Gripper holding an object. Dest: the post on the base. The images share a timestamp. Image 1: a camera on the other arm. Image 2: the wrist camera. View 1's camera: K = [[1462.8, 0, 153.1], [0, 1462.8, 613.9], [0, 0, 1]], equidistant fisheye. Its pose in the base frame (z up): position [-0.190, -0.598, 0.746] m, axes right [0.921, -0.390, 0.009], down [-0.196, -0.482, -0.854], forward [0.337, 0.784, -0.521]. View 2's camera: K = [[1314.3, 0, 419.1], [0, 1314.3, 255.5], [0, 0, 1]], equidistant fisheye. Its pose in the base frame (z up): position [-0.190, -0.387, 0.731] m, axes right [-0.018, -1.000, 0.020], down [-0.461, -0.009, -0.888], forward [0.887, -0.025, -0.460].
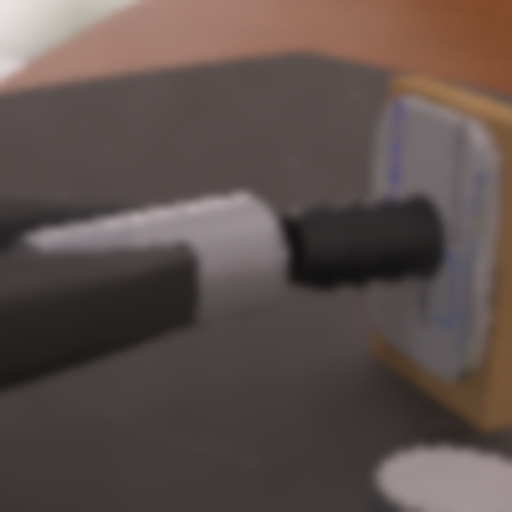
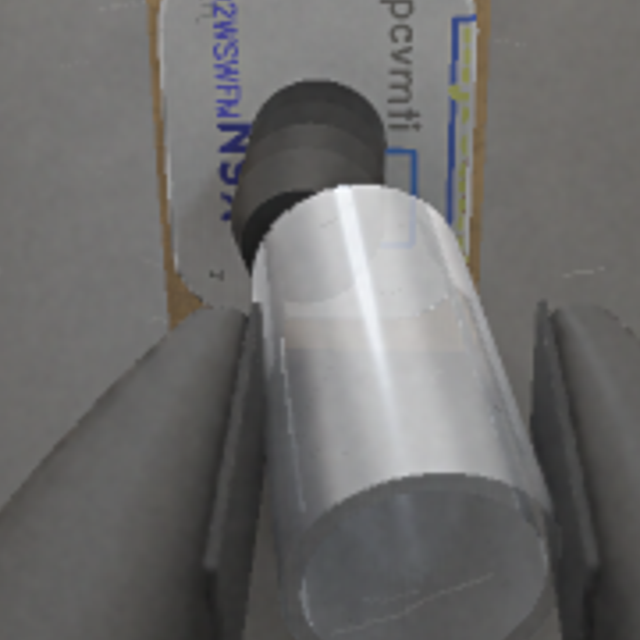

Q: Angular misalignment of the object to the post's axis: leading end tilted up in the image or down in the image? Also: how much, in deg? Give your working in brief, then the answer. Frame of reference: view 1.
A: Leading end at (253, 253)
10 mm back along its center line: (204, 263)
If it were straight, that would be at (200, 259)
The difference has a component of 4.5 px down in the image
At about 5.94 px/mm, that's 4.5 / 5.94 = 0.8 mm
Its back end leans asin(0.8 / 10) = 5° that way, so its leading end points up in the image
Answer: 5° up

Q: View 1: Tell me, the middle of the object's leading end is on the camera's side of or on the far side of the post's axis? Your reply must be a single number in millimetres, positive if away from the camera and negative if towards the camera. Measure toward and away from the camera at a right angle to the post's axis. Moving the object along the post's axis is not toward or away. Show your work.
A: View 1: leading end at (253, 253), post at (290, 250)
View 2: leading end at (357, 278), post at (304, 248)
Let g be the gap along the axis, d the offset away from view 1's camera, and s the offset downward in view 1
s ≈ -0.1 mm
In view 1 it looks 6.3 mm out along the axis: 0.89 g + 0.46 d = 6.3
In view 2 it looks 5.4 mm across the axis (right is positive): -0.89 d + 0.46 s = 5.4
Solving: g = 10.2 mm, d = -6.1 mm
Answer: -6.1
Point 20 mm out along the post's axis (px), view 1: (187, 261)
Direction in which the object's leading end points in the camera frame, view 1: [0.86, -0.29, 0.42]
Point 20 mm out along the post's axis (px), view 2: (290, 351)
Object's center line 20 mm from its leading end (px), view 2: (384, 402)
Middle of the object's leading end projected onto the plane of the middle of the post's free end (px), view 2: (360, 230)
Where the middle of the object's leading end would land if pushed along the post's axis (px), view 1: (306, 248)

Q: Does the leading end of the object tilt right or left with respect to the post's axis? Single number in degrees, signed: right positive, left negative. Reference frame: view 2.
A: -8

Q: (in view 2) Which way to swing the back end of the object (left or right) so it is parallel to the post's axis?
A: Left
